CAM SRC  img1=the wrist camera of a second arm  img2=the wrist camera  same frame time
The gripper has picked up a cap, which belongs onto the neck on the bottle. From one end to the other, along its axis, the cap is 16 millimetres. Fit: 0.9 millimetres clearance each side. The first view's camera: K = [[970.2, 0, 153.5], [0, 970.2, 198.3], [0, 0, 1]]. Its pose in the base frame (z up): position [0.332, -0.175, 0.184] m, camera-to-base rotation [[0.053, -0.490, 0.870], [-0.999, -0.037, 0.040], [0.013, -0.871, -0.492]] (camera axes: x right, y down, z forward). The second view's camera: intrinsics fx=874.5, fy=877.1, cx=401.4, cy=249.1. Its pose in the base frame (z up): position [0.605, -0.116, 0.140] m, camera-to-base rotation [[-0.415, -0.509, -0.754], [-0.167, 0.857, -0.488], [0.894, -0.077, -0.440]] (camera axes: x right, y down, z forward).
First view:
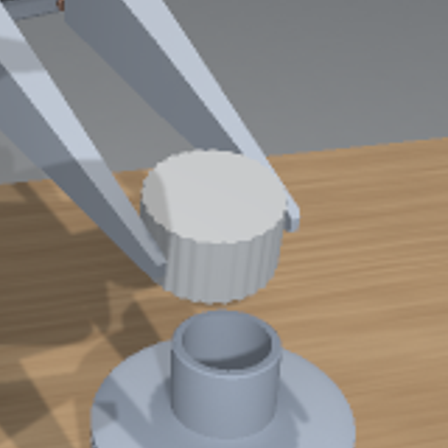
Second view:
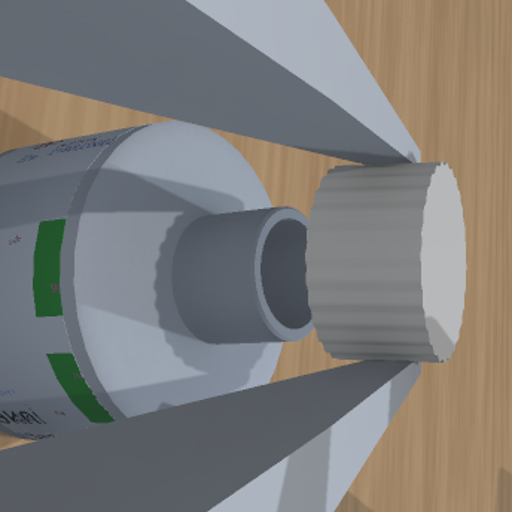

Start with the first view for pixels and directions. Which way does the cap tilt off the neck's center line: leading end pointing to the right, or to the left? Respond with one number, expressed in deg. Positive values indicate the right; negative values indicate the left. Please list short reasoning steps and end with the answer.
Leading end at (208, 253)
10 mm back along its center line: (211, 217)
If it were straight, that would be at (210, 212)
The difference has a component of 1.8 px to the right
At about 4.84 px/mm, that's 1.8 / 4.84 = 0.4 mm
Its back end leans asin(0.4 / 10) = 2° that way, so its leading end points to the left
Answer: -2
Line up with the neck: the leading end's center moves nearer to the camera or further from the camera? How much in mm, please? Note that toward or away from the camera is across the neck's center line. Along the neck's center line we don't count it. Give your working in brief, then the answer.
The first view: leading end at (208, 253), neck at (226, 341)
The second view: leading end at (341, 262), neck at (293, 273)
Let g be the gap along the axis, d the offset away from the first view's camera, and s the offset to the right in the first view
s ≈ -4.9 mm
In the first view it looks 18.2 mm out along the axis: 0.79 g + 0.61 d + 0.01 s = 18.2
In the second view it looks 7.5 mm out along the axis: 0.84 g - 0.46 d + 0.31 s = 7.5
Solving: g = 15.9 mm, d = 9.4 mm
Answer: 9.4 mm nearer
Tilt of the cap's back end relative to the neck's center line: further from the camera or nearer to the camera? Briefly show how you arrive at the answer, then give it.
Leading end at (208, 253)
10 mm back along its center line: (211, 217)
If it were straight, that would be at (210, 212)
The difference has a component of 4.6 px nearer to the camera
At about 2.44 px/mm, that's 4.6 / 2.44 = 1.9 mm
Its back end leans asin(1.9 / 10) = 11° that way, so its leading end points further from the camera
Answer: nearer
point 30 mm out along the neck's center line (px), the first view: (234, 219)
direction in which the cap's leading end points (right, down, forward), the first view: [-0.03, 0.76, 0.65]
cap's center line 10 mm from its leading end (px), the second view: (404, 262)
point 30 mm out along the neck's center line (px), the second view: (453, 261)
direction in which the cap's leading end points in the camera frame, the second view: [-0.96, 0.01, 0.28]
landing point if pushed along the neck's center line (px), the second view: (257, 269)
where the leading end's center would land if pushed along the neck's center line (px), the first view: (205, 313)
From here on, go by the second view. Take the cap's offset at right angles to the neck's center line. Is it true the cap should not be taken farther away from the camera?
No
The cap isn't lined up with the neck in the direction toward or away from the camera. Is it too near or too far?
Too near
